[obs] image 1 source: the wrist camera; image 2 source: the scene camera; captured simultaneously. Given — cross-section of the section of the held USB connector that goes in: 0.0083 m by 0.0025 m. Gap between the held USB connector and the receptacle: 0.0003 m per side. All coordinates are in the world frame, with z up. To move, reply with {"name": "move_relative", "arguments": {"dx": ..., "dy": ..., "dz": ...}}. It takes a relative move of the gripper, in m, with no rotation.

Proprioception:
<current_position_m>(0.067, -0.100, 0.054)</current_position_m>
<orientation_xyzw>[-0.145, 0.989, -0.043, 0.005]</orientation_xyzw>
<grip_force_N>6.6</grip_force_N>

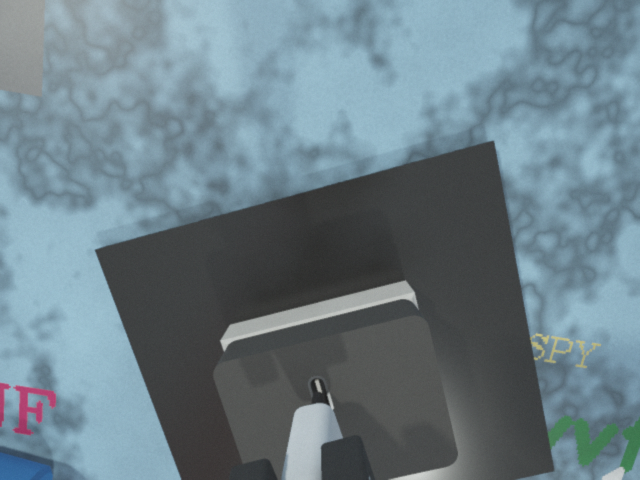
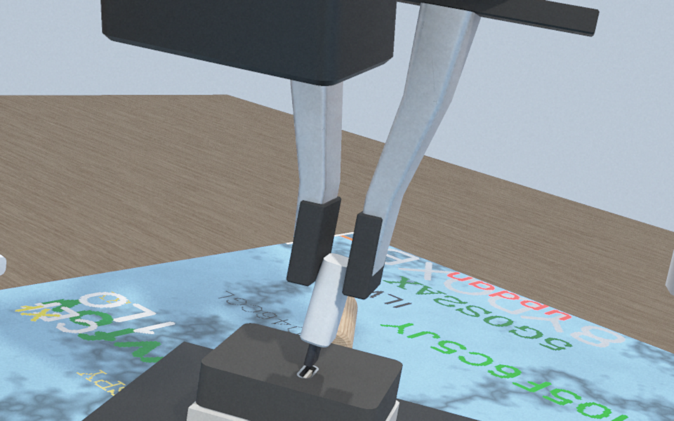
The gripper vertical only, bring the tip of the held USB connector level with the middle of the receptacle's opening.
{"name": "move_relative", "arguments": {"dx": 0.000, "dy": 0.000, "dz": -0.002}}
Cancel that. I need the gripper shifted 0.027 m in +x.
{"name": "move_relative", "arguments": {"dx": 0.027, "dy": 0.000, "dz": 0.000}}
